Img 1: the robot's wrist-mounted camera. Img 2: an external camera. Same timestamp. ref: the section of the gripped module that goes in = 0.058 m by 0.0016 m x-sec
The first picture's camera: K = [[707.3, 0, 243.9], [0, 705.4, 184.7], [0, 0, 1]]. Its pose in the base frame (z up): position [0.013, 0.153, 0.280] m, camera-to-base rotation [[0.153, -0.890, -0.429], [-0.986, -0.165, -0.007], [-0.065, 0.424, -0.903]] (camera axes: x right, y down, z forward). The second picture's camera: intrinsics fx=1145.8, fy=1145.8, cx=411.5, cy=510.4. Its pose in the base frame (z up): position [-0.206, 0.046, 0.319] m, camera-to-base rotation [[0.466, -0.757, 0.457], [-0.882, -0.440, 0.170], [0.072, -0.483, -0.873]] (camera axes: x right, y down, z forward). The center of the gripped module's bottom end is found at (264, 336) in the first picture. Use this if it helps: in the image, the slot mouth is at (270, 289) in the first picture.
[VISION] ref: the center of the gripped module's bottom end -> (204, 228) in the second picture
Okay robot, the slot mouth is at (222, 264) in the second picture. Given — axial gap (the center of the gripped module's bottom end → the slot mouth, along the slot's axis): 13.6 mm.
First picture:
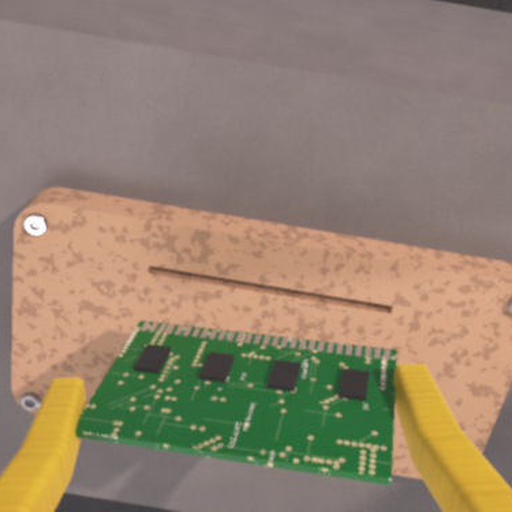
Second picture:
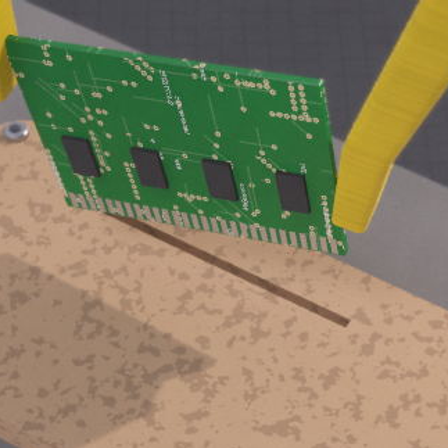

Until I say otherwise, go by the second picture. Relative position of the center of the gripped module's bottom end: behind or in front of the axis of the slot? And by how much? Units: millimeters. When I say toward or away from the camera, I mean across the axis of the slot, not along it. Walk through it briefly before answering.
The second picture: leading end at (204, 228), slot at (222, 264)
The first picture: leading end at (264, 336), slot at (270, 289)
Let g be the gap along the axis, d the offset away from the second picture's camera, and s the offset to the right in the second picture
s ≈ -2.6 mm
In the second picture it looks 6.9 mm out along the axis: 0.66 g + 0.75 d + 0.01 s = 6.9
In the first picture it looks 10.5 mm out along the axis: 0.55 g - 0.72 d - 0.42 s = 10.5
Solving: g = 13.6 mm, d = -2.7 mm
Final answer: In front, 2.7 mm
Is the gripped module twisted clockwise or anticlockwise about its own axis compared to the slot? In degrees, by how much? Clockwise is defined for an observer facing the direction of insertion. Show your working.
Across its leading end, its midline runs from (73, 204) to (342, 253)
Matched to the slot, that would run from (87, 188) to (331, 271)
So it's rolled about 10° anticlockwise
Final answer: Anticlockwise, 10°
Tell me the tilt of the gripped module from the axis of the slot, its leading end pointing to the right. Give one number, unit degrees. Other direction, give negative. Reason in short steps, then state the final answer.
Leading end at (204, 228)
30 mm back along its center line: (166, 93)
If it were straight, that would be at (189, 103)
The difference has a component of 21.6 px to the left
At about 6.02 px/mm, that's 21.6 / 6.02 = 3.6 mm
Its back end leans asin(3.6 / 30) = 7° that way, so its leading end points to the right
Final answer: 7
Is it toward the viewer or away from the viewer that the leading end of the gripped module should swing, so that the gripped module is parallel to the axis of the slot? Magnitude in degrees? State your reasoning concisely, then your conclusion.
If it were straight, the gripped module would be seen about 43° from end-on
It's seen about 49° from end-on
Its back end leans 49 - 43 = 6° away from the viewer, so its leading end points toward the viewer
Final answer: Away, 6°
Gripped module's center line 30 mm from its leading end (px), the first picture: (232, 430)
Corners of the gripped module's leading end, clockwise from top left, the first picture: (144, 320), (393, 348), (392, 354), (144, 326)
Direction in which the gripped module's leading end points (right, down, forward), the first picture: [0.22, -0.38, 0.90]
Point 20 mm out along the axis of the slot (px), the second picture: (214, 192)
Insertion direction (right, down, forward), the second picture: [-0.07, 0.48, 0.87]
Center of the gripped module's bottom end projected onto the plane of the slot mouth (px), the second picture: (210, 275)
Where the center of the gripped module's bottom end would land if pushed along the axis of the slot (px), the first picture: (266, 302)
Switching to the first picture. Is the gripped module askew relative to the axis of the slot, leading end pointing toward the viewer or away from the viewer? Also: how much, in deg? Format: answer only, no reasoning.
Away, 2°
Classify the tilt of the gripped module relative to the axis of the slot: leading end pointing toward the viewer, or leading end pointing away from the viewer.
Away
